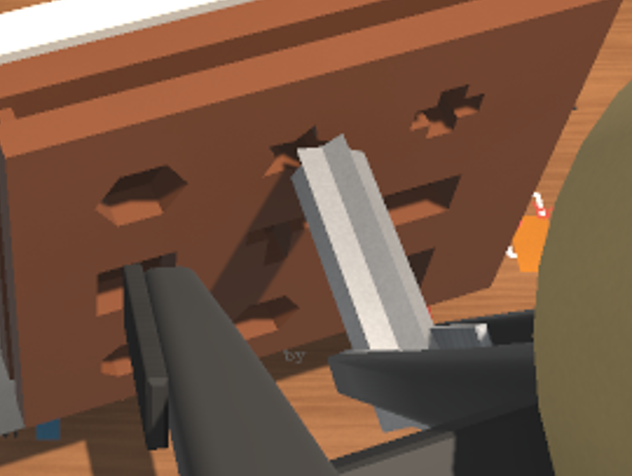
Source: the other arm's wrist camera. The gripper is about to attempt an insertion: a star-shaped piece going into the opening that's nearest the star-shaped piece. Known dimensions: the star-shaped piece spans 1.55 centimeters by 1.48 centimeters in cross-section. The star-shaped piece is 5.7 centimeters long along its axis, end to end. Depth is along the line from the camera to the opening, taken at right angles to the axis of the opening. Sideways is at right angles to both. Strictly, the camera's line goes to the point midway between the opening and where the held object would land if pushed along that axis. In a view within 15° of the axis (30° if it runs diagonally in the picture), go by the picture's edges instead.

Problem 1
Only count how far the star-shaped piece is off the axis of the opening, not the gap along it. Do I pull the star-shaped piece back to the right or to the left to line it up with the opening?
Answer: left

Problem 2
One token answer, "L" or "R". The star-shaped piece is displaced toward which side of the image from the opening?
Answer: R

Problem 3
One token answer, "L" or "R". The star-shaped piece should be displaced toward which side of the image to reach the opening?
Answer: L

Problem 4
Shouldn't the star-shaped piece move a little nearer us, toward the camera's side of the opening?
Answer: Yes

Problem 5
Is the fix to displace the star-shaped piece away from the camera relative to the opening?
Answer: No

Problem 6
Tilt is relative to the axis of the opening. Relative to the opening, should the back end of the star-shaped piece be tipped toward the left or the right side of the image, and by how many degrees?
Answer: Toward the right side, 7 degrees

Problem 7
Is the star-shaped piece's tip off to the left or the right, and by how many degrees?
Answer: The right, 7°

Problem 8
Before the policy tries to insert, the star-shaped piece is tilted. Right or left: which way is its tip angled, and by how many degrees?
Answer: Right, 7 degrees
